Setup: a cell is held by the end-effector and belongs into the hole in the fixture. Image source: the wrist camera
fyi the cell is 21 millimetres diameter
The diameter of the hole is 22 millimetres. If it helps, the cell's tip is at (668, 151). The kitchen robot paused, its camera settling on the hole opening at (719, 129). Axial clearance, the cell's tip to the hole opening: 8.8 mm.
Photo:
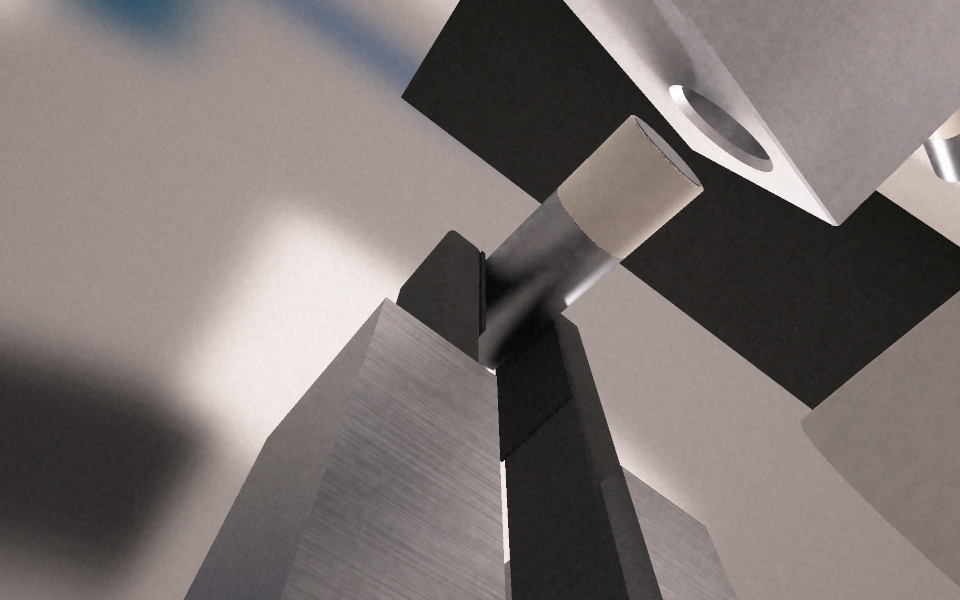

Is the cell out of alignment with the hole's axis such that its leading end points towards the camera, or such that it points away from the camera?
towards

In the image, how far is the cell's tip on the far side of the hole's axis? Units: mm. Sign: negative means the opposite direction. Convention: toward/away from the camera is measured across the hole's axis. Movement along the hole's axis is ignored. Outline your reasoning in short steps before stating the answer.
Leading end at (668, 151), hole at (719, 129)
Gap along the axis ≈ 8.8 mm
Pushed straight in, it lands at (700, 115)
Its miss has a component of 1.7 px away from the camera
Scale that way ≈ 1.21 px/mm
Offset = 1.7 / 1.21 = 1.4 mm
So: 1.4
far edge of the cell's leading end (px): (673, 149)
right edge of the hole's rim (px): (763, 166)
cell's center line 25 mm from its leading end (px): (579, 234)
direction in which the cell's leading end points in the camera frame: [0.64, -0.61, -0.46]
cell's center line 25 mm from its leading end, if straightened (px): (584, 245)
